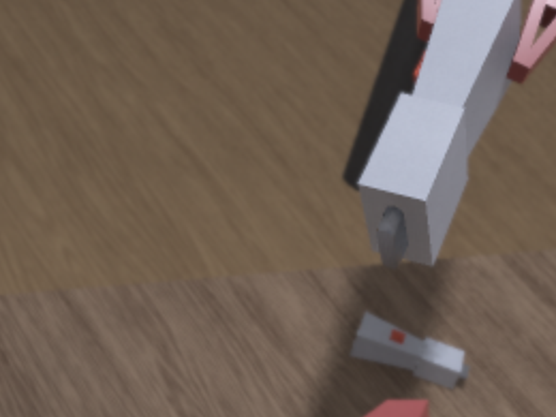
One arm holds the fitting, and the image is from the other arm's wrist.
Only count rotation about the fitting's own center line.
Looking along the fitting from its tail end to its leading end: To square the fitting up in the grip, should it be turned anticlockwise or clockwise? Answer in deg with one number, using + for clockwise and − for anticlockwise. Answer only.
-17
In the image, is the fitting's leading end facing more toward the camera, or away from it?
Toward
